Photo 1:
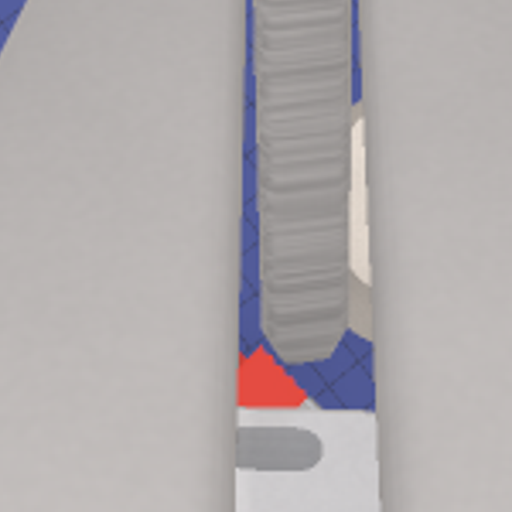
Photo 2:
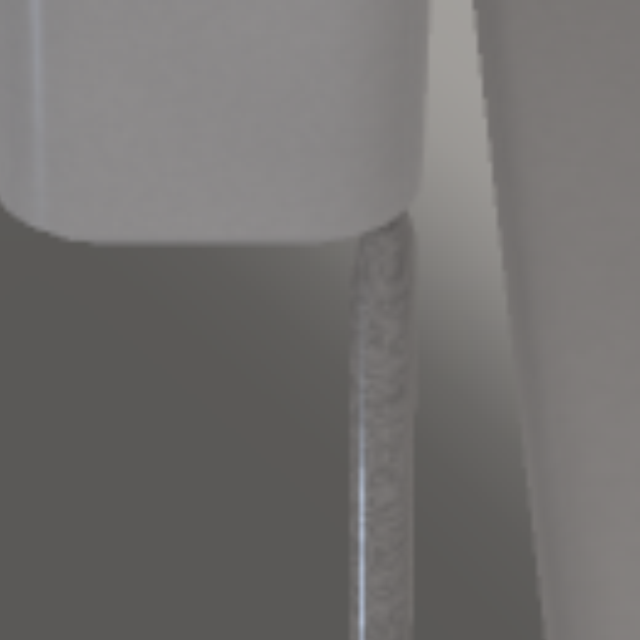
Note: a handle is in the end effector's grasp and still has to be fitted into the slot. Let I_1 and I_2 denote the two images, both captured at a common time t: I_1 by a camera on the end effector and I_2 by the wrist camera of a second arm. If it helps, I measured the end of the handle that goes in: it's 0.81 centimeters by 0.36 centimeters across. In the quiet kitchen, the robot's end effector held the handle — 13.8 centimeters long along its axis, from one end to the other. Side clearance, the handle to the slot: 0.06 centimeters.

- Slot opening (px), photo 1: [272, 448]

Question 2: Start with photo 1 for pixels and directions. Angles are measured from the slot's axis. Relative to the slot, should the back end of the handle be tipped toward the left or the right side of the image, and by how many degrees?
Toward the right side, 3 degrees

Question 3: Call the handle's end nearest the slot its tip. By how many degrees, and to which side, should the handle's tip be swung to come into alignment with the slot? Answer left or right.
3 degrees, left
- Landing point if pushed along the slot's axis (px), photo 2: [386, 104]
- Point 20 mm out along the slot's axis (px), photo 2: [306, 396]
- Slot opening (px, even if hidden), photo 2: [311, 134]

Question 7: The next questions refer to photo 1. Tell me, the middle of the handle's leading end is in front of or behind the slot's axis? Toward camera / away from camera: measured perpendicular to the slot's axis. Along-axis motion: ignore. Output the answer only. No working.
Behind
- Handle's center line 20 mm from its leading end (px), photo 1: [304, 192]
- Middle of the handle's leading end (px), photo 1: [306, 352]
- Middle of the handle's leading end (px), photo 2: [383, 209]
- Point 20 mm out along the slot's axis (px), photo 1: [282, 297]

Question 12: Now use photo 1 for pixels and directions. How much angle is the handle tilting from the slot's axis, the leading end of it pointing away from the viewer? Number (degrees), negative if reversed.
-1

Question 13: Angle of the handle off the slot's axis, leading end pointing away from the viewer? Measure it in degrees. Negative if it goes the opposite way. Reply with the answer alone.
-1

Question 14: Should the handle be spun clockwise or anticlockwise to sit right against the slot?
clockwise

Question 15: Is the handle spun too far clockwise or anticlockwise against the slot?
anticlockwise
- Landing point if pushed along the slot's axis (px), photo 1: [301, 409]
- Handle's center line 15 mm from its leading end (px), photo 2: [382, 408]

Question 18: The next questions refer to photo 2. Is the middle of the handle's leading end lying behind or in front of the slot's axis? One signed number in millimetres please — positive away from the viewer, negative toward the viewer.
3

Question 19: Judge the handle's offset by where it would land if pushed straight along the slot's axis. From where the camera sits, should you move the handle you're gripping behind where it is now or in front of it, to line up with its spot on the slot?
In front

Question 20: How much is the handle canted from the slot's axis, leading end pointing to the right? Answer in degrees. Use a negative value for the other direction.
-1
